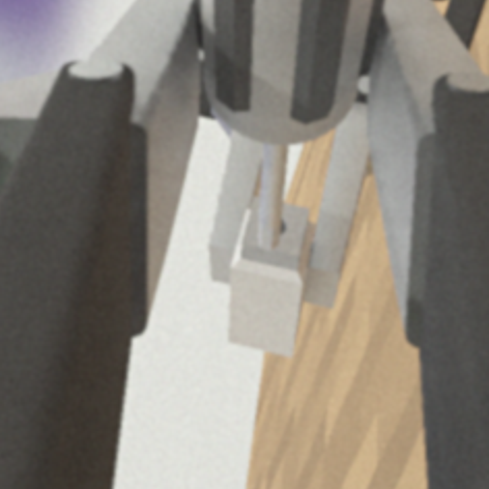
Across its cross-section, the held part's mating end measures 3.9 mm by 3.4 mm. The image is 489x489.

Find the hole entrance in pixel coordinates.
(275, 225)
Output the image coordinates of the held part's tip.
(268, 241)
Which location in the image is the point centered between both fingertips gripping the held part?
(284, 58)
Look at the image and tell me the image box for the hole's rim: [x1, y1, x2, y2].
[265, 215, 286, 234]
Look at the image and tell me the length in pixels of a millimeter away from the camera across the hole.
4.6
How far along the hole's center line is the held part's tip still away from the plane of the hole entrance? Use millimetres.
11.9 mm
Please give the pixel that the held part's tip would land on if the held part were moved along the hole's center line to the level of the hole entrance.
(265, 275)
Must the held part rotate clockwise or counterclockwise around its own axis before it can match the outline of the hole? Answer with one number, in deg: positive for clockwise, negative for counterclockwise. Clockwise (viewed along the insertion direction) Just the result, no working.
-5
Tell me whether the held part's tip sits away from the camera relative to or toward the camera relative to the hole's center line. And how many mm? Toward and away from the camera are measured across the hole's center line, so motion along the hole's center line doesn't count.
toward, 10.6 mm
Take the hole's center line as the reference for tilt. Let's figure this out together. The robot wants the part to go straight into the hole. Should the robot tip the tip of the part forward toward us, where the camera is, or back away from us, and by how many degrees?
Forward toward us, 8 degrees.
